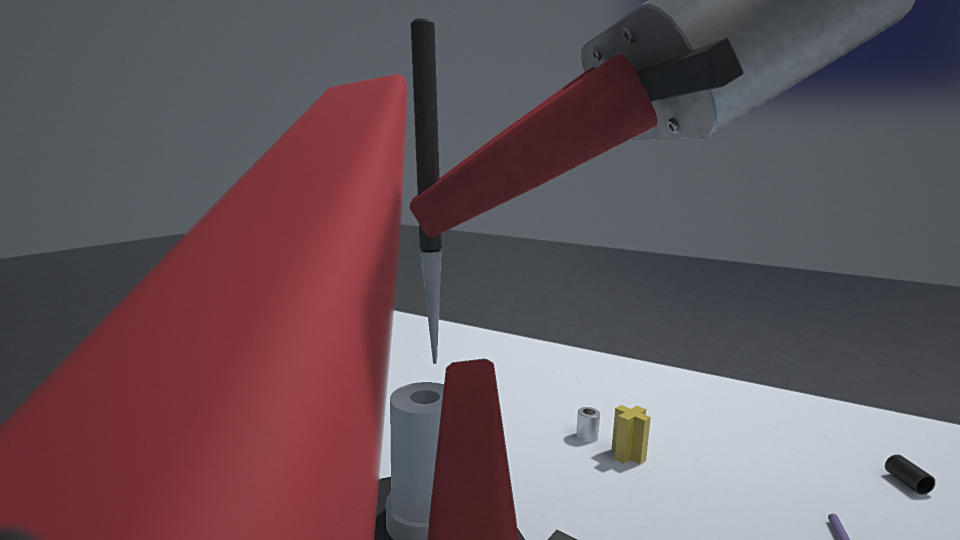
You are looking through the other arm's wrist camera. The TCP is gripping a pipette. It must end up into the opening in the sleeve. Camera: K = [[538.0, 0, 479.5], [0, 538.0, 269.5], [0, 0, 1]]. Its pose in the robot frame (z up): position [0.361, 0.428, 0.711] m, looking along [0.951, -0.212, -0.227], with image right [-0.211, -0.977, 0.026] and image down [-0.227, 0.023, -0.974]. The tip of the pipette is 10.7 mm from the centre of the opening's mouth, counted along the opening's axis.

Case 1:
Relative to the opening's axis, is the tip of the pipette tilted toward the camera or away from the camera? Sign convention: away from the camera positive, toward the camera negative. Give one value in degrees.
-1

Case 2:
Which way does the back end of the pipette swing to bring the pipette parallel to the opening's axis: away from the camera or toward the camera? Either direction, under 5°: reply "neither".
neither

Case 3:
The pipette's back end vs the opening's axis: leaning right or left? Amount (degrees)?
2° left

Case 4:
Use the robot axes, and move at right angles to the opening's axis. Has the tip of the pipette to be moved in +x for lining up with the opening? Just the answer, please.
no

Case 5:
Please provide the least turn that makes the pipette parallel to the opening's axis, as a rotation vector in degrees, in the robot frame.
[2, -2, 0]

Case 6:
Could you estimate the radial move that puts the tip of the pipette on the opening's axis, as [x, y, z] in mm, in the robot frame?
[-4.2, 4.0, 0.0]

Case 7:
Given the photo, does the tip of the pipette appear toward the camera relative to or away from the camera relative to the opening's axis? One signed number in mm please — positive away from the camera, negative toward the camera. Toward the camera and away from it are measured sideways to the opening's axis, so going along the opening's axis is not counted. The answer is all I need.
4.6

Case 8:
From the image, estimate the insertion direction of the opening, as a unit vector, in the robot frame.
[0.00, 0.00, -1.00]

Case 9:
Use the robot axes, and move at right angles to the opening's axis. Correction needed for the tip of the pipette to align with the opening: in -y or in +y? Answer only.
+y
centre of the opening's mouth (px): (425, 396)
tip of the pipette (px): (434, 363)
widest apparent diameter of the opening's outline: 30 px
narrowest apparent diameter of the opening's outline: 14 px
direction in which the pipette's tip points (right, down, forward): [0.02, 0.98, 0.21]
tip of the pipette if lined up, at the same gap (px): (425, 368)
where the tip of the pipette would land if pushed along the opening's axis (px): (434, 390)
